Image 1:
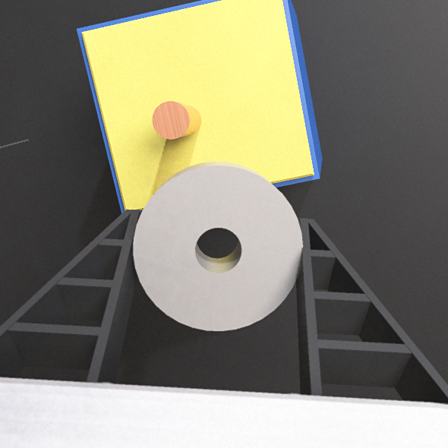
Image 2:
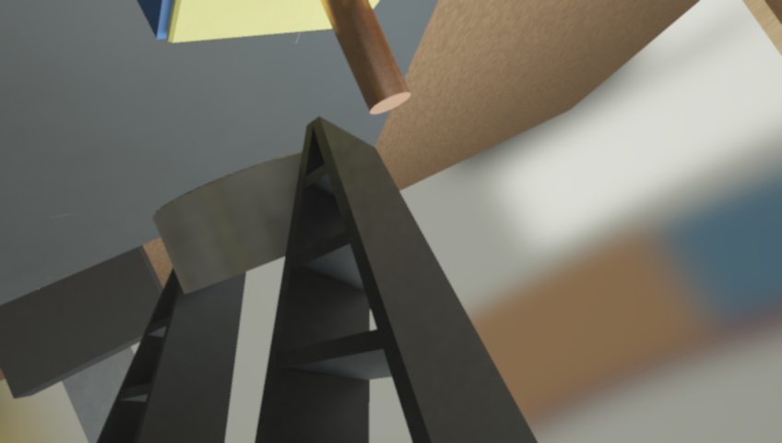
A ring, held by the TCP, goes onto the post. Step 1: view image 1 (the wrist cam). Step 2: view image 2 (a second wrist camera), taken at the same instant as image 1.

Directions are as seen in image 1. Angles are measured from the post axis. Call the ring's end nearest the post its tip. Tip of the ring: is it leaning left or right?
Left.
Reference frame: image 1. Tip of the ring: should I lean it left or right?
Right.
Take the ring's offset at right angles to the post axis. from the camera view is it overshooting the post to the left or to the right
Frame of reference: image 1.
to the right
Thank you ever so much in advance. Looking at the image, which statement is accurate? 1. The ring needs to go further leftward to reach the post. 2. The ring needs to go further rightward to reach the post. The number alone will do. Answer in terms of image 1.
1
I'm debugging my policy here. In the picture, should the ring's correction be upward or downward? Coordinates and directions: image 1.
Upward
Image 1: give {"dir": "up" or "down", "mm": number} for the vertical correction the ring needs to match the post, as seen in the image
{"dir": "up", "mm": 33.1}
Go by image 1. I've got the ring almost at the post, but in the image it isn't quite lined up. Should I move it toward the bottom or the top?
top
